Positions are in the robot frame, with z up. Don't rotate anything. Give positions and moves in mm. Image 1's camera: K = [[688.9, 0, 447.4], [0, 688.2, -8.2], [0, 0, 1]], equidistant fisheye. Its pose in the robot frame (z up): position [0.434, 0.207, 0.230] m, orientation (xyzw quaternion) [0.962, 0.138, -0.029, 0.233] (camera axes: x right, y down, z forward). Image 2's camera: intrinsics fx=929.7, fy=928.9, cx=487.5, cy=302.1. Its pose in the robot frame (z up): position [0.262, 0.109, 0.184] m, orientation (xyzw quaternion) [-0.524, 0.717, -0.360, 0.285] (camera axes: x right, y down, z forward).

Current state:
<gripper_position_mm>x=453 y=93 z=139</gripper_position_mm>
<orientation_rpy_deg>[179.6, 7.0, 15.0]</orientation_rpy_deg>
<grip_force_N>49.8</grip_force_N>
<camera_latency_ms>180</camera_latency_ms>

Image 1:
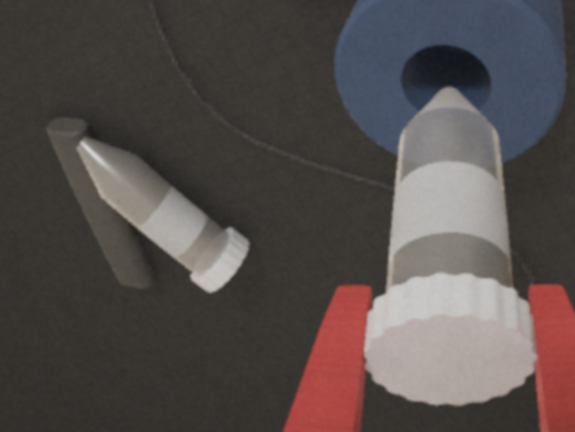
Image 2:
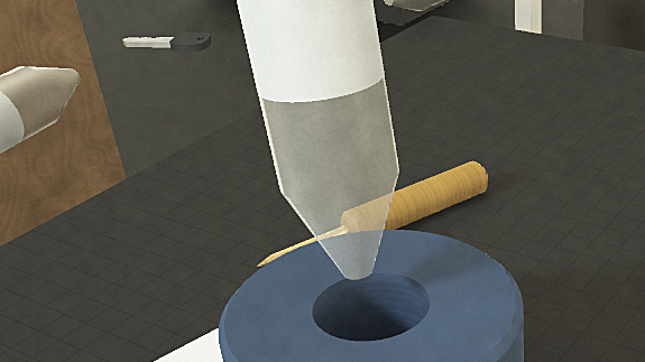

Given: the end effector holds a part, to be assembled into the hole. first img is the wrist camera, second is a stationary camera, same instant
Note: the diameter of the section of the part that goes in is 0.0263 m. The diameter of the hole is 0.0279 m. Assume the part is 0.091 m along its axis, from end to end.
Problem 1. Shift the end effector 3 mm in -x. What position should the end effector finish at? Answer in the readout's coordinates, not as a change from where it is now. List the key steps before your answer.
Now at x=453 y=93 z=139
Move by x=-3 y=0 z=0
x: 453 - 3 = 450
y: 93 + 0 = 93
z: 139 + 0 = 139
=> x=450 y=93 z=139
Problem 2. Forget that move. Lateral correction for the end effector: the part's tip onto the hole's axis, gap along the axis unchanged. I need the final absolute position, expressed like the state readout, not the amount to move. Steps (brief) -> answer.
Now at x=453 y=93 z=139
Move by x=-2 y=-2 z=0
x: 453 - 2 = 451
y: 93 - 2 = 91
z: 139 + 0 = 139
=> x=451 y=91 z=139
